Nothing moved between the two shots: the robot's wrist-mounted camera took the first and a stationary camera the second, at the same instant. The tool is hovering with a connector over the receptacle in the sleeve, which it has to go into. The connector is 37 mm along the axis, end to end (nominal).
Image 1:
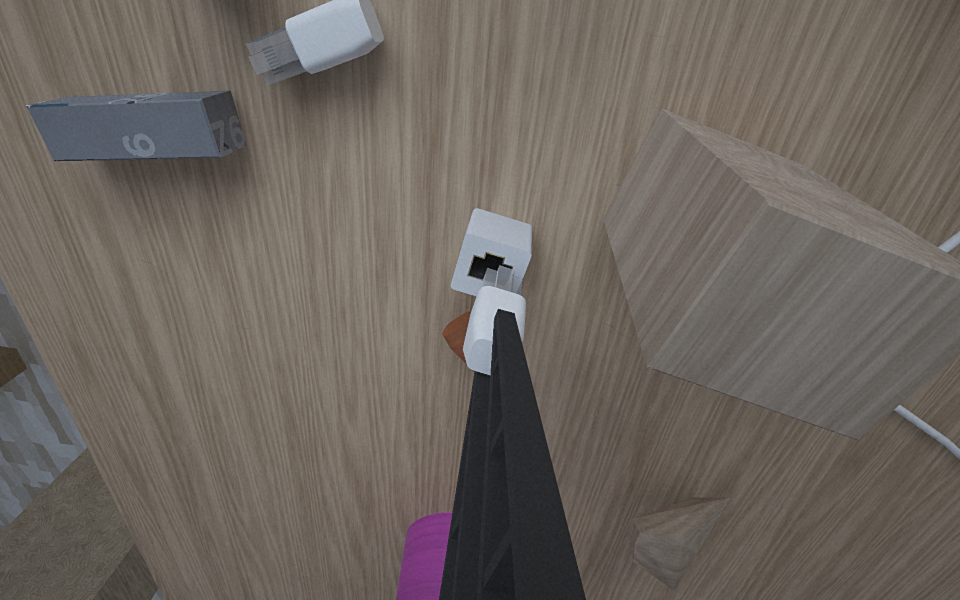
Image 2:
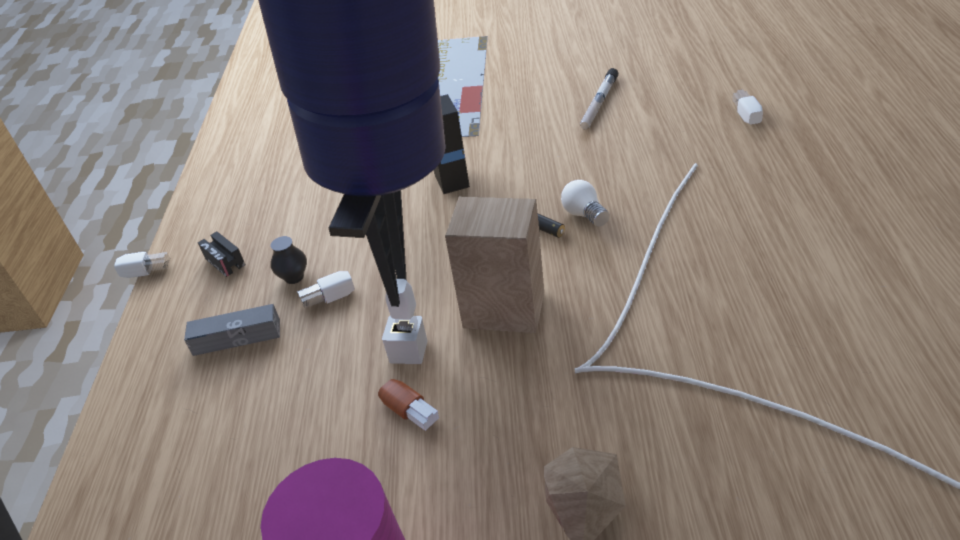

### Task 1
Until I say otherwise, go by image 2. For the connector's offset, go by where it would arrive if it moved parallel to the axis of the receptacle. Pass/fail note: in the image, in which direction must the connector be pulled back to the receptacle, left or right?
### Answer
Left
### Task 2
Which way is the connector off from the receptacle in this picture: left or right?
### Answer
right
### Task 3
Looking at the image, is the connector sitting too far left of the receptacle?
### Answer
No
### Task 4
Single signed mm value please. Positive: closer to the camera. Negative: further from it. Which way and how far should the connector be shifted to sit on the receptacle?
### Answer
-2.6
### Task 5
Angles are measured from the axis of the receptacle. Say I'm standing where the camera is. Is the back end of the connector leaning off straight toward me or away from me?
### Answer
Toward
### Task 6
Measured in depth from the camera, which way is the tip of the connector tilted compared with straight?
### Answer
Away from the camera
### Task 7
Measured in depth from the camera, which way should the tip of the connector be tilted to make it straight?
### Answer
Toward the camera
